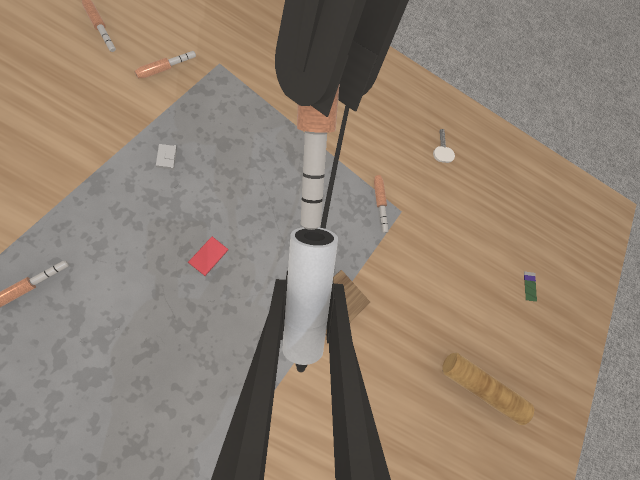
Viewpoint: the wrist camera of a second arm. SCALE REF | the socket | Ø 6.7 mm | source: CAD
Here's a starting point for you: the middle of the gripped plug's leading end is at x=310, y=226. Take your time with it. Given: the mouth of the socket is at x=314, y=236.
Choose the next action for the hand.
Shift the gripped plug 1.5 mm right and 0.7 mm farther from the camera. Then slide it straight in.
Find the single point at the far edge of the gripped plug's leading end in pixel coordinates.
x=310, y=224
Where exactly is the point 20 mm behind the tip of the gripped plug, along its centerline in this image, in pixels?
x=314, y=164
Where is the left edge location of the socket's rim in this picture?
x=304, y=235
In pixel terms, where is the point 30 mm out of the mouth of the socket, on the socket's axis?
x=324, y=142
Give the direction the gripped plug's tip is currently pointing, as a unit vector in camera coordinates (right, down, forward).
[-0.06, 0.90, 0.43]
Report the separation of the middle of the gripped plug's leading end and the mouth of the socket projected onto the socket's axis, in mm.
3.5
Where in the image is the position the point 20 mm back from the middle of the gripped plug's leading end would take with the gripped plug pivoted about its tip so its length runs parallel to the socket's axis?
x=316, y=164
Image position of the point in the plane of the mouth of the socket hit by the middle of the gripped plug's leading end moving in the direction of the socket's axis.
x=309, y=236
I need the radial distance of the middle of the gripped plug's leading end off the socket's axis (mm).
1.7
